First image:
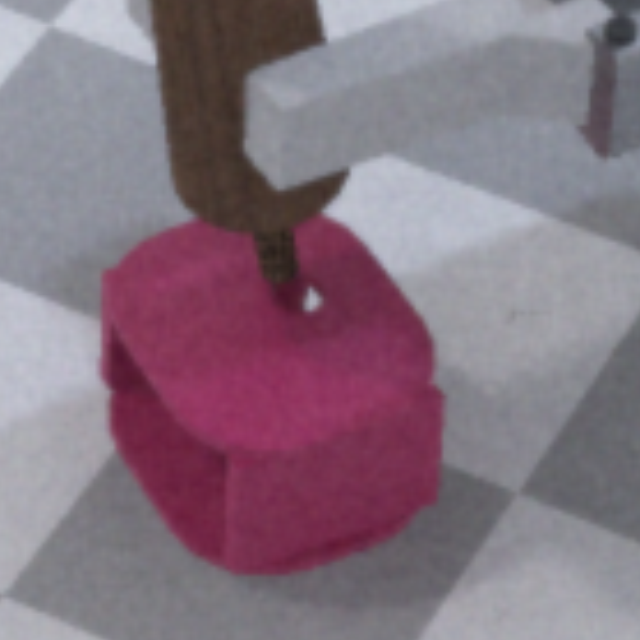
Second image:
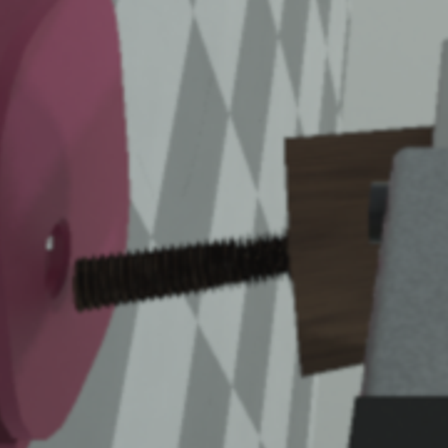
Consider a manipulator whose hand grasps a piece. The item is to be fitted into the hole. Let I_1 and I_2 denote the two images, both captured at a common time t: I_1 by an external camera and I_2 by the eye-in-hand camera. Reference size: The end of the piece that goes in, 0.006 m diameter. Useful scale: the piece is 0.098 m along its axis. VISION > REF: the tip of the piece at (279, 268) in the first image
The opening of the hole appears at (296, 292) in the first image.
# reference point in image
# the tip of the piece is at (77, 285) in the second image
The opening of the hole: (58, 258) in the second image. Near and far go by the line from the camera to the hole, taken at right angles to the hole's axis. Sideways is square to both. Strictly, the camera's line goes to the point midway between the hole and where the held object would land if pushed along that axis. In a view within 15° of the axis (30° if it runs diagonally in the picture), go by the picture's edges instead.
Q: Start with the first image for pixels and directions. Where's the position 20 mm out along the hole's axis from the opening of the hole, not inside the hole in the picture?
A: (301, 191)
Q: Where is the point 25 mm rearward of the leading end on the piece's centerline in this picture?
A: (260, 157)
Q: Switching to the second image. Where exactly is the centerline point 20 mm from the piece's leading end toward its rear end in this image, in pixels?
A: (258, 258)
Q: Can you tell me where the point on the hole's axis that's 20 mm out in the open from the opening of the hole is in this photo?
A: (239, 258)
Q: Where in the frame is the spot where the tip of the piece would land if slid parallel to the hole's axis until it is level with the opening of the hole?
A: (63, 285)
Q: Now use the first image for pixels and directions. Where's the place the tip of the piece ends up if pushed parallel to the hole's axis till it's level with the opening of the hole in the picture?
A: (279, 276)
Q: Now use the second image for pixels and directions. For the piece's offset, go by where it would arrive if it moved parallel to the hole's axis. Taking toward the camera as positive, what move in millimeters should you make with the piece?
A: 3.0 mm
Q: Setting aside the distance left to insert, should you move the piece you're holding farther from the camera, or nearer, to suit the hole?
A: Nearer
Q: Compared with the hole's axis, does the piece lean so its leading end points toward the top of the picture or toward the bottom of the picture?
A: down
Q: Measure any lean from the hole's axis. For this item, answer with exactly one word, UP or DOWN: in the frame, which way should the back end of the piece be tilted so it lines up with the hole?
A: DOWN
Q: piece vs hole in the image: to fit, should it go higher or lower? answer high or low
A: high
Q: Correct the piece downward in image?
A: No
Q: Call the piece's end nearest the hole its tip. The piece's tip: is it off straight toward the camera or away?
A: Toward, by 7.1°.
